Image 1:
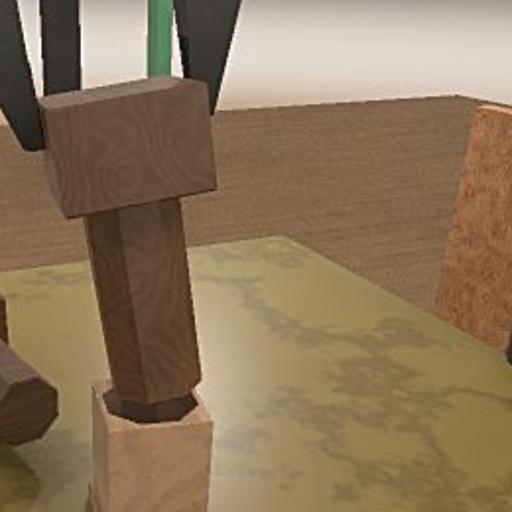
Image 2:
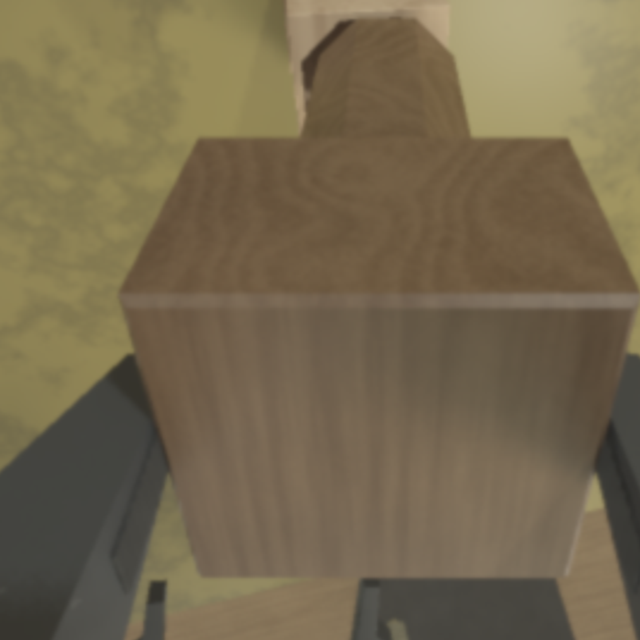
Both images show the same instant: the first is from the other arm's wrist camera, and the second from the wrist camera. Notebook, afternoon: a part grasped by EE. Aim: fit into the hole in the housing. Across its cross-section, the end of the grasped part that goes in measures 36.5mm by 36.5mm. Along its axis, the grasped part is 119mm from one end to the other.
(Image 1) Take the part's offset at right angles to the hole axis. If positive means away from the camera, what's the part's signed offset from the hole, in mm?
+4 mm

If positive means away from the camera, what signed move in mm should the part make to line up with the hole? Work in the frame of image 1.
-4 mm

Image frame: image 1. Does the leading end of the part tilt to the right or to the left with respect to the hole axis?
right

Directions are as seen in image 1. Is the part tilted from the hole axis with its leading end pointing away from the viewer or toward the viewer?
toward

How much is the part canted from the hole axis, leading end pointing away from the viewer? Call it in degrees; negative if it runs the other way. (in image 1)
-3
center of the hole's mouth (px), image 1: [149, 399]
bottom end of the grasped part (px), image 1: [157, 385]
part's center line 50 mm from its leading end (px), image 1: [140, 273]
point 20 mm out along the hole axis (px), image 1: [150, 357]
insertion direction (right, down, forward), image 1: [-0.01, 0.87, 0.49]
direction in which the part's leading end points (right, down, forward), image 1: [0.15, 0.88, 0.44]
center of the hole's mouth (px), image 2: [371, 82]
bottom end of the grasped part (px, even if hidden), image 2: [387, 80]
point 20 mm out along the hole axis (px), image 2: [380, 119]
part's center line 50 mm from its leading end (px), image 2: [385, 174]
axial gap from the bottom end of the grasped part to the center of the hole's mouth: 5 mm
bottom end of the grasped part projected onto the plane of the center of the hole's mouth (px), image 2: [384, 71]
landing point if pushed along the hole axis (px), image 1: [156, 395]

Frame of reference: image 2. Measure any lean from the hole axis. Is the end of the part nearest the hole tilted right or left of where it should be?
right

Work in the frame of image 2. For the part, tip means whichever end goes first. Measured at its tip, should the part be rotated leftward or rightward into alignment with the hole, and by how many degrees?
Leftward, 7°
